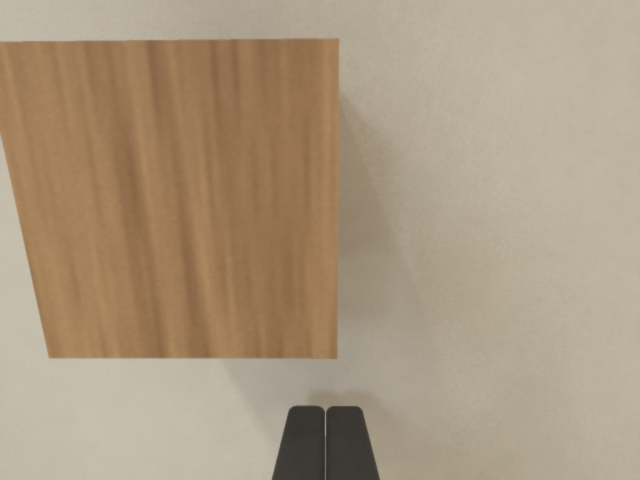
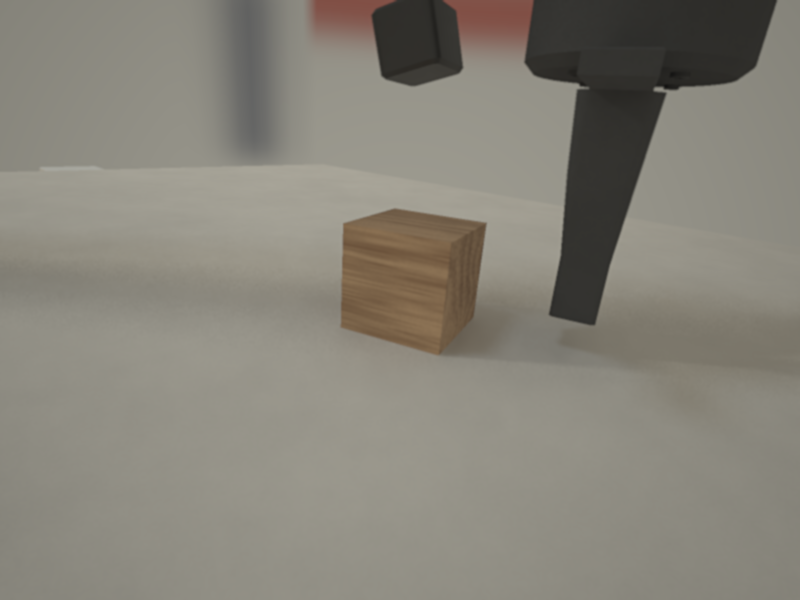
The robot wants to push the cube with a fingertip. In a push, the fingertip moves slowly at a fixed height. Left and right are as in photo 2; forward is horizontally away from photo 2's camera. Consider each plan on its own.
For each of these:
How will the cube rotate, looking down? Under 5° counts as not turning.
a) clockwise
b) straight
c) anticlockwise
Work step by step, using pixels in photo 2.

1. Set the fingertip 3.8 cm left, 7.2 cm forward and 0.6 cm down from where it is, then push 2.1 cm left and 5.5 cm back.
Center of mass: (414, 274)
Path: (454, 266) to (418, 302)
The line of the push goes through the center of mass.
That leaves almost no lever to turn it.
Answer: b

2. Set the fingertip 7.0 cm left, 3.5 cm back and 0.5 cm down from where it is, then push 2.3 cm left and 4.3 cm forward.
Center of mass: (414, 274)
Path: (389, 357) to (334, 301)
Looking along the push, its line passes 2.8 cm left of the center of mass.
Pushing on the left turns it clockwise.
Answer: a

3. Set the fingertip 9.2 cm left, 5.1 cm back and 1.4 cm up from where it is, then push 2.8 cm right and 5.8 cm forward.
Center of mass: (414, 274)
Path: (311, 319) to (412, 263)
The line of the push goes through the center of mass.
That leaves almost no lever to turn it.
Answer: b

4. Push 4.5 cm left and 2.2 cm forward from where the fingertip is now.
Center of mass: (414, 274)
Path: (573, 313) to (452, 286)
Looking along the push, its line passes 1.9 cm right of the center of mass.
Pushing on the right turns it counterclockwise.
Answer: c

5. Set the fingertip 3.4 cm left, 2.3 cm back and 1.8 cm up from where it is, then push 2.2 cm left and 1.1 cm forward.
Center of mass: (414, 274)
Path: (506, 282) to (436, 268)
Looking along the push, its line passes 1.7 cm left of the center of mass.
Pushing on the left turns it clockwise.
Answer: a

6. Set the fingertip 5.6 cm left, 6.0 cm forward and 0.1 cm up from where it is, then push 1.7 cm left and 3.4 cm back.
Center of mass: (414, 274)
Path: (422, 258) to (387, 278)
Looking along the push, its line passes 1.7 cm right of the center of mass.
Pushing on the right turns it counterclockwise.
Answer: c

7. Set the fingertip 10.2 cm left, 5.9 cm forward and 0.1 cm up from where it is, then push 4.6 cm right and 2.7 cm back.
Center of mass: (414, 274)
Path: (330, 251) to (423, 274)
Looking along the push, its line passes 2.2 cm left of the center of mass.
Pushing on the left turns it clockwise.
Answer: a

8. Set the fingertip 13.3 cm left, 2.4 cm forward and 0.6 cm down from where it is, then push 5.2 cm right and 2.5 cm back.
Center of mass: (414, 274)
Path: (248, 285) to (363, 316)
Looking along the push, its line passes 1.8 cm right of the center of mass.
Pushing on the right turns it counterclockwise.
Answer: c
